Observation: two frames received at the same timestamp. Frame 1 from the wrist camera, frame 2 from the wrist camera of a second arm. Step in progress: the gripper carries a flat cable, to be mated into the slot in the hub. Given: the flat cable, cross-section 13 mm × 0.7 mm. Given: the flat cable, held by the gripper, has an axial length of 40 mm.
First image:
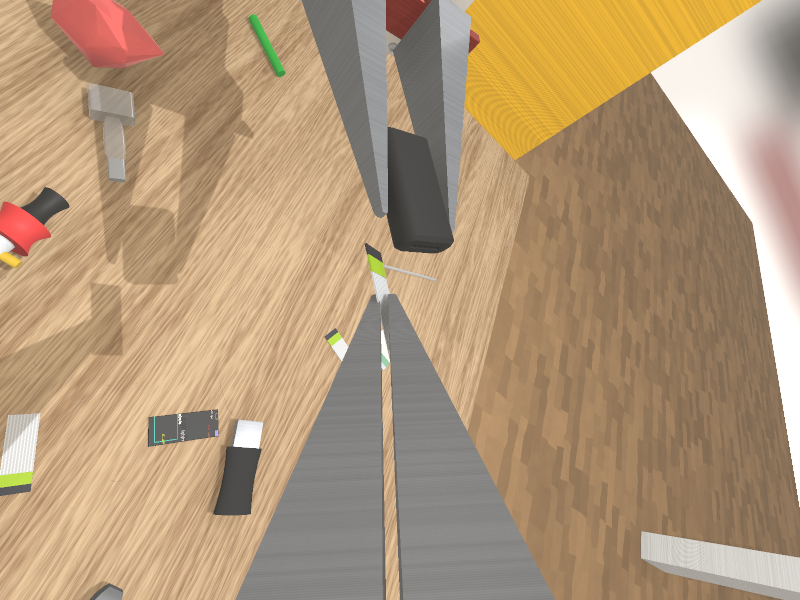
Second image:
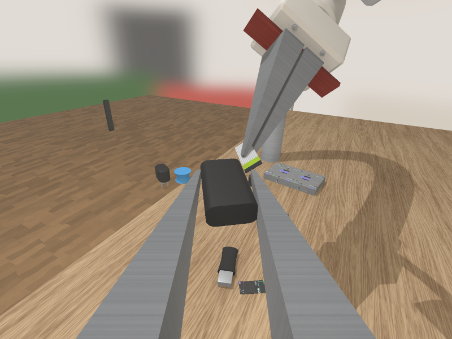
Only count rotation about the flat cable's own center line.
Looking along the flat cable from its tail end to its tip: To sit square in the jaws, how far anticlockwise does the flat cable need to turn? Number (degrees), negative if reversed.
-22
